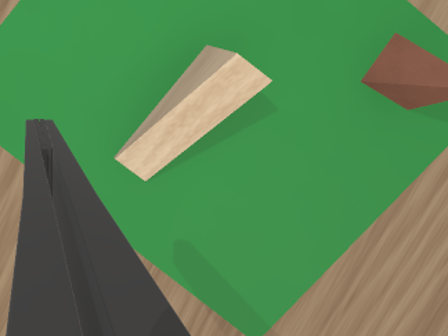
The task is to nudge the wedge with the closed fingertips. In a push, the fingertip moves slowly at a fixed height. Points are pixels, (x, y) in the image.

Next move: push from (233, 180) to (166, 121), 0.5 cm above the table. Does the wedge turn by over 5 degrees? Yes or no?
Yes
